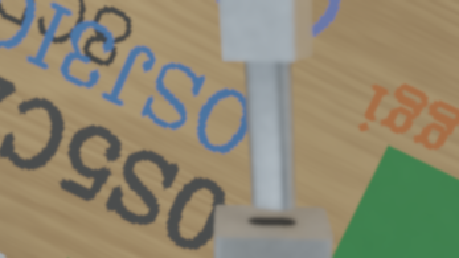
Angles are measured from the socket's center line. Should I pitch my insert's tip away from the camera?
Yes.
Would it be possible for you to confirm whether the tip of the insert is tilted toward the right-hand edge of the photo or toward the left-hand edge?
It is tilted toward the right-hand edge.
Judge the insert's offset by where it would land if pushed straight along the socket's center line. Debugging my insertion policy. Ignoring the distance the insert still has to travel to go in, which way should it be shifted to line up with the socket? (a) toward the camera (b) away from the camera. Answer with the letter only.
b
